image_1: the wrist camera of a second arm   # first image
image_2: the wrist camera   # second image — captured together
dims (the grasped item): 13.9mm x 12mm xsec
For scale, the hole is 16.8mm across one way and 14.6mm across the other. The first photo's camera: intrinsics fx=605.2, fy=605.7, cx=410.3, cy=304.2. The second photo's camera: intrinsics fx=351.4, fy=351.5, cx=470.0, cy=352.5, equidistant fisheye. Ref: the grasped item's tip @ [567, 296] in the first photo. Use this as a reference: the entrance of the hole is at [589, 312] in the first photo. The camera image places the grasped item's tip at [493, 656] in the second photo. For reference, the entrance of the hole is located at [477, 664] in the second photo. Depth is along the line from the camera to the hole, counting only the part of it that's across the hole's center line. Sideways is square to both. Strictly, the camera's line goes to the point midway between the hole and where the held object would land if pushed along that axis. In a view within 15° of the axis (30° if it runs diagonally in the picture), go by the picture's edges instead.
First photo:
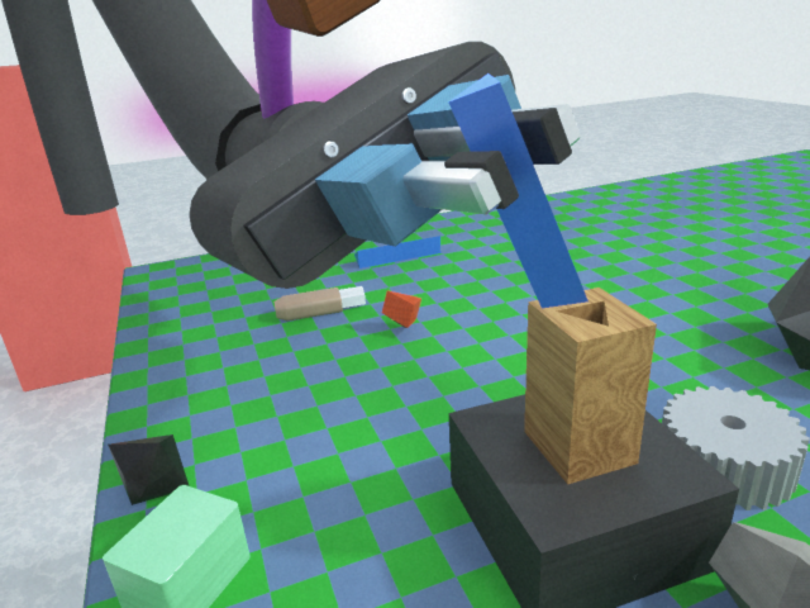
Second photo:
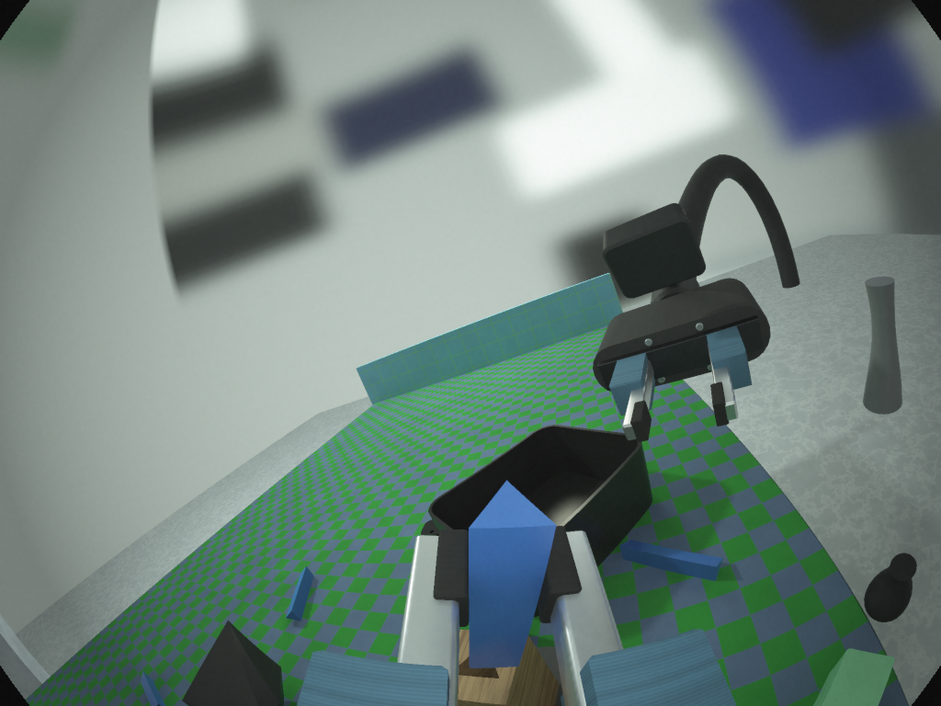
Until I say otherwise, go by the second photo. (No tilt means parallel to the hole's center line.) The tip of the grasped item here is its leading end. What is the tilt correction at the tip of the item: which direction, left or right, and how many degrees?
Right, 14°
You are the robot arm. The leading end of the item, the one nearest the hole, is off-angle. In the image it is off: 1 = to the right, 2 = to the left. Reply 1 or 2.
2
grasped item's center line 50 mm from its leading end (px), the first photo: [501, 140]
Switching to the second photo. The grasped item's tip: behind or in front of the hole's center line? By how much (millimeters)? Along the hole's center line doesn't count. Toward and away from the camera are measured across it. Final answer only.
in front, 5.6 mm
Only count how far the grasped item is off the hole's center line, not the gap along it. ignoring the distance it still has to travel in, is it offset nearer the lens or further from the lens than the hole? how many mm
nearer the lens, 5.6 mm
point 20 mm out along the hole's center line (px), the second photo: [451, 633]
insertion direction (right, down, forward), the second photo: [0.37, 0.92, 0.15]
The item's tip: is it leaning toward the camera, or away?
away
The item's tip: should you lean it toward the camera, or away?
toward
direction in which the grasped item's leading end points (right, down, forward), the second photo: [0.00, 0.95, 0.32]
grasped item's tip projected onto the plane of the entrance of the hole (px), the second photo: [501, 665]
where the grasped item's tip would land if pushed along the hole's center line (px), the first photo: [566, 317]
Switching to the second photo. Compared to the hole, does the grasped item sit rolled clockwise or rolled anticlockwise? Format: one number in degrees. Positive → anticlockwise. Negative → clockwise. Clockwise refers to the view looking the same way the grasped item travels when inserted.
16
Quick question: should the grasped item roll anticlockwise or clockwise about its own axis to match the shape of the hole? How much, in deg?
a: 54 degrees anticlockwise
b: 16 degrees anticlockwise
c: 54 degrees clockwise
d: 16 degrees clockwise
d
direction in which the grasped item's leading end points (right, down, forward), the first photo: [0.45, 0.77, 0.46]
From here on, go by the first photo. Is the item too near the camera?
Yes
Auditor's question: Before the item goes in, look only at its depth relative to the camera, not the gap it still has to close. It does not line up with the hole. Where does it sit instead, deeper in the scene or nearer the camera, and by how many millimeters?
Nearer the camera, 4.3 mm
